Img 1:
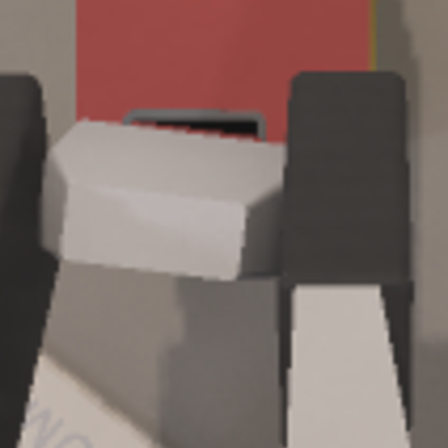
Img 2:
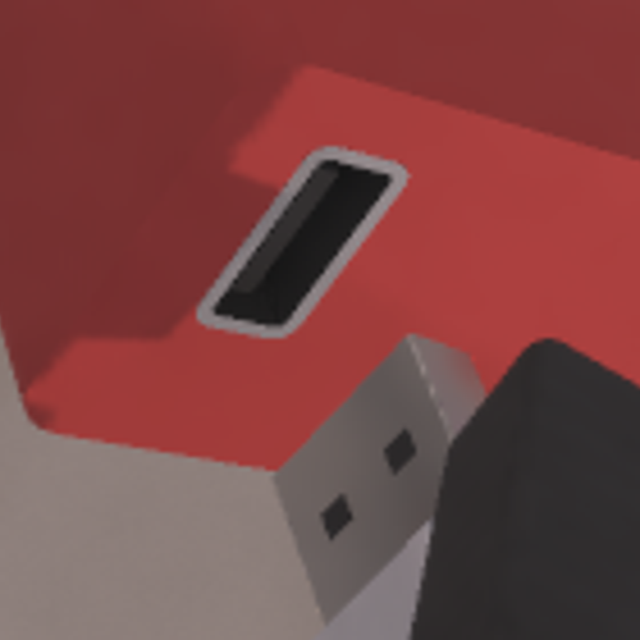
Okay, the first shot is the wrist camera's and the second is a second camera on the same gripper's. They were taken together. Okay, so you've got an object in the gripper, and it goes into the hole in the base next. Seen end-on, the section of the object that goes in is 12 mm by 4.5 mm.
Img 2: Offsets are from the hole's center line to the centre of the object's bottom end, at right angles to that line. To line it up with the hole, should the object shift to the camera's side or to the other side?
the camera's side
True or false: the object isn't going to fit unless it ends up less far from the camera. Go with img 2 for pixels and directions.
True
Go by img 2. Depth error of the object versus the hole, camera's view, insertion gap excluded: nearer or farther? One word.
farther
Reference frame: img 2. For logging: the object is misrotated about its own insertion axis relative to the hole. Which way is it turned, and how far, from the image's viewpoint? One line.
clockwise 7 degrees
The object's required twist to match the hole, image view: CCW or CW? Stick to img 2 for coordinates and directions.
CCW
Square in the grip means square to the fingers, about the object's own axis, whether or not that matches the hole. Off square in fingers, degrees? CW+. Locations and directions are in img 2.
+8°
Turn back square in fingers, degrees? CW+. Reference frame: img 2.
-8°
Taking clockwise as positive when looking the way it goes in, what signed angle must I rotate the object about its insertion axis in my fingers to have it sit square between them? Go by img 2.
-8°
